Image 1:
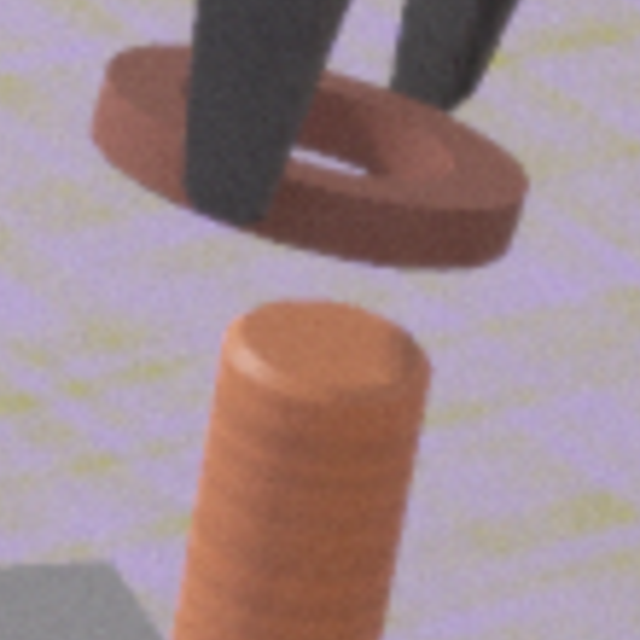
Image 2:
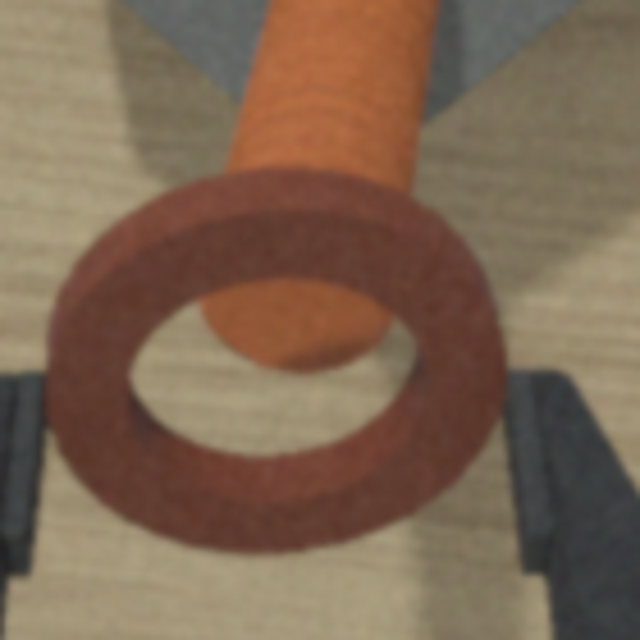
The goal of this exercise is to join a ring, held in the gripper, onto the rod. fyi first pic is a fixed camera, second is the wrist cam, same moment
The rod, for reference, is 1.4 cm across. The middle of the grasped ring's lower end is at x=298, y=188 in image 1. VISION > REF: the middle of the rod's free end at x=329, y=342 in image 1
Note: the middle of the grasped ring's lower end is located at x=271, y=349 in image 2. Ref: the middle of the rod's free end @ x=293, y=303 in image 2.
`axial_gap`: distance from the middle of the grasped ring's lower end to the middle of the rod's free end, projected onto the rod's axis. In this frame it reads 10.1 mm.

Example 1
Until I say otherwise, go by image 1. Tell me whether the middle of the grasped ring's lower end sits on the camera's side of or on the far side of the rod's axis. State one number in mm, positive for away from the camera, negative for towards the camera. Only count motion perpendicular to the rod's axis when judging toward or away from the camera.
+1.3
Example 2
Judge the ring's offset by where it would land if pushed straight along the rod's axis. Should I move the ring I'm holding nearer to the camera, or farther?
I should move it nearer.
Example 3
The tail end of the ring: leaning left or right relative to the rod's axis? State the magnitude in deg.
right, 6°
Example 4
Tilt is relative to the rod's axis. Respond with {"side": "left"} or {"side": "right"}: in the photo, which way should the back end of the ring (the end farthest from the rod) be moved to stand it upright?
{"side": "left"}
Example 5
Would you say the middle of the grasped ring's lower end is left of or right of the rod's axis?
left
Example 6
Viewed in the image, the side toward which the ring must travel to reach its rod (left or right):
Right
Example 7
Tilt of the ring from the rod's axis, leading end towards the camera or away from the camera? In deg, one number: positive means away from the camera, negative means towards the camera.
-10
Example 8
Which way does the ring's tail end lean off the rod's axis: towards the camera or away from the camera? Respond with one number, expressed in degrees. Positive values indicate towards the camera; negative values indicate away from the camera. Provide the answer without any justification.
-10
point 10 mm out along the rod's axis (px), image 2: x=274, y=396
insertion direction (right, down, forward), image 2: [0.15, -0.66, 0.74]
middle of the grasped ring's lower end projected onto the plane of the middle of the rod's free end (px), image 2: x=291, y=256
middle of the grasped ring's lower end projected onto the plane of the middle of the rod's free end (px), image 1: x=274, y=323
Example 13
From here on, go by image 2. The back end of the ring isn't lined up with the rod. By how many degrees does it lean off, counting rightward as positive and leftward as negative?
+12°
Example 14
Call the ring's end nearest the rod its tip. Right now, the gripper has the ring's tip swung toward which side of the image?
Left
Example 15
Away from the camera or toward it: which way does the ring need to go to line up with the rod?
away
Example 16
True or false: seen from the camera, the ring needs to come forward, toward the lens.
False
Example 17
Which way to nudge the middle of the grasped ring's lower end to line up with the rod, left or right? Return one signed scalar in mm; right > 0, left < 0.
+0.8
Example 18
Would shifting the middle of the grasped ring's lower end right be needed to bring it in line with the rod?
yes
